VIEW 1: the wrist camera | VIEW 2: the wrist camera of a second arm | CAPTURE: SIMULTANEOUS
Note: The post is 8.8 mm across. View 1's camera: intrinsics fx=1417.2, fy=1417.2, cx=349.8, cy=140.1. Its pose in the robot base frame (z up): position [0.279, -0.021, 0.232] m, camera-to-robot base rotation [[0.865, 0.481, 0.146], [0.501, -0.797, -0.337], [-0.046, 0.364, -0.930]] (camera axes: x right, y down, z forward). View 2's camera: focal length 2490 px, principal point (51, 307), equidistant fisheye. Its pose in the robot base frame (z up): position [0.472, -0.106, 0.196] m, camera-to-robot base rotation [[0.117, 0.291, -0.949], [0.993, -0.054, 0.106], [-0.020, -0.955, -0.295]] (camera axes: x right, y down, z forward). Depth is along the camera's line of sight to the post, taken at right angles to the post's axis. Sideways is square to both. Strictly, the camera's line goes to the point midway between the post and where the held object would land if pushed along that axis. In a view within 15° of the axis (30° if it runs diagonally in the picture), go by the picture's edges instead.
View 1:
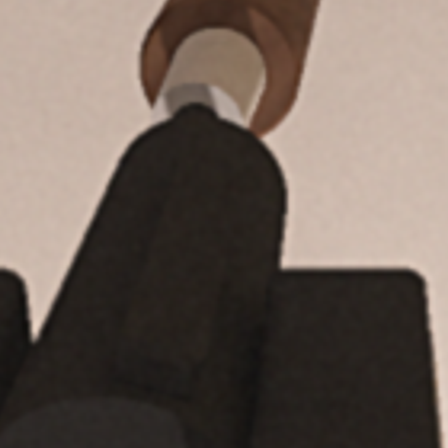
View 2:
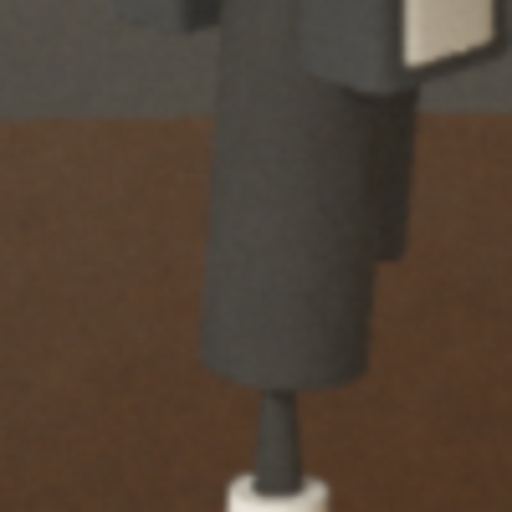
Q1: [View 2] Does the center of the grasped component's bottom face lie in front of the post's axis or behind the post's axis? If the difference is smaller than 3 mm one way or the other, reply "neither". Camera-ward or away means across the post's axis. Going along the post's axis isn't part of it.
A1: neither
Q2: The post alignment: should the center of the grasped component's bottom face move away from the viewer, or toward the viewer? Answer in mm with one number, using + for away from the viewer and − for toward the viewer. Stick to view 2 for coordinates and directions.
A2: 2.3
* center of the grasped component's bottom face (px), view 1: (199, 197)
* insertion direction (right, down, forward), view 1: [0.05, -0.36, 0.93]
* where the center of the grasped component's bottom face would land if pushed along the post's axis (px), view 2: (282, 392)
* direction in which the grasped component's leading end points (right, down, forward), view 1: [0.00, -0.32, 0.95]
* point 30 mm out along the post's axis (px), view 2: (280, 18)
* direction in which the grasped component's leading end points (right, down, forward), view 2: [-0.05, 0.95, 0.30]
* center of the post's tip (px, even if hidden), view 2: (278, 382)
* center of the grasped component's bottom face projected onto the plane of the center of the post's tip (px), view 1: (204, 185)
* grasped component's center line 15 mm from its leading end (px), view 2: (297, 183)
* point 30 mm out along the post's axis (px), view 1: (97, 366)
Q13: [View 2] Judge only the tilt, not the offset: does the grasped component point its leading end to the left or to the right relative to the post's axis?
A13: left
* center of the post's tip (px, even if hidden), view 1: (179, 169)
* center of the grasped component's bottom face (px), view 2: (283, 364)
